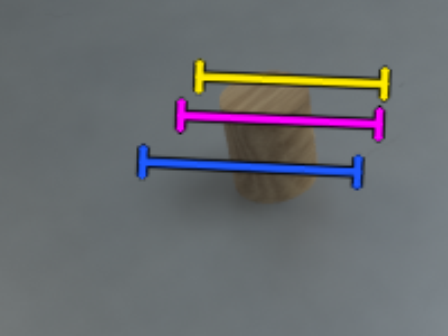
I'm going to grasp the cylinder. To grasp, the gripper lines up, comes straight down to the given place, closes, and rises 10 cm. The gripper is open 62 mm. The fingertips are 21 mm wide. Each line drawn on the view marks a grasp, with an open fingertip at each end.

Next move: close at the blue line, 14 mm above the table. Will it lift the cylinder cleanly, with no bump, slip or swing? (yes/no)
yes
